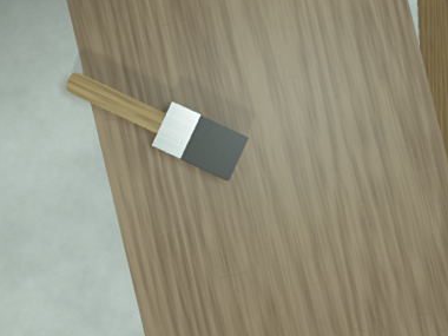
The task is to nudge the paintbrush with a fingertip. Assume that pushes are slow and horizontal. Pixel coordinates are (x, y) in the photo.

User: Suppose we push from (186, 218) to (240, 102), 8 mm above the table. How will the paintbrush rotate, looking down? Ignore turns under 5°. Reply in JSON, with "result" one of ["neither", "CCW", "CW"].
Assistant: {"result": "CCW"}
